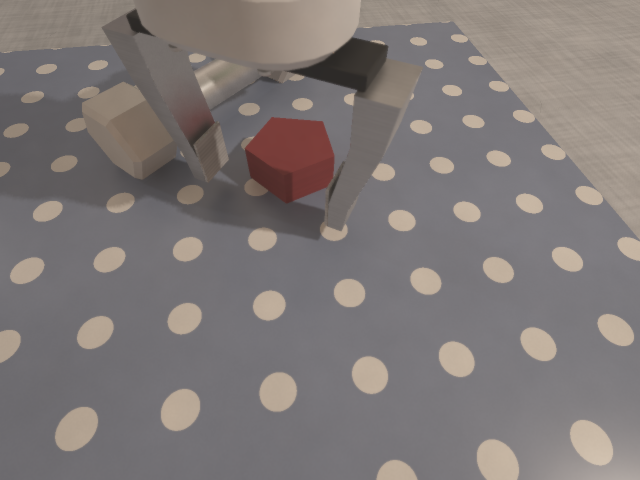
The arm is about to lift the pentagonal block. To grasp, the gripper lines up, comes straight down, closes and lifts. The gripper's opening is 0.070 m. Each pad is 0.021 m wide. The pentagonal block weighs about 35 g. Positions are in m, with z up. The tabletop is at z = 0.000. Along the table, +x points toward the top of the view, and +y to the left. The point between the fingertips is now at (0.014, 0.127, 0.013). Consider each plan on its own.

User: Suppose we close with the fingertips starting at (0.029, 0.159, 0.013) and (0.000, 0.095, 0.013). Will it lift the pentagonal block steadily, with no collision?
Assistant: No.

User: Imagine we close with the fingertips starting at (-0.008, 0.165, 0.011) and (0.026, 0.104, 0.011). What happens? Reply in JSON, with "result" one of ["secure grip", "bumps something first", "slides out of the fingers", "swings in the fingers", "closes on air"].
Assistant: {"result": "bumps something first"}

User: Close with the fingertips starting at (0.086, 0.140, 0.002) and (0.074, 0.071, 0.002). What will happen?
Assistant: The fingers miss it, and close on air.
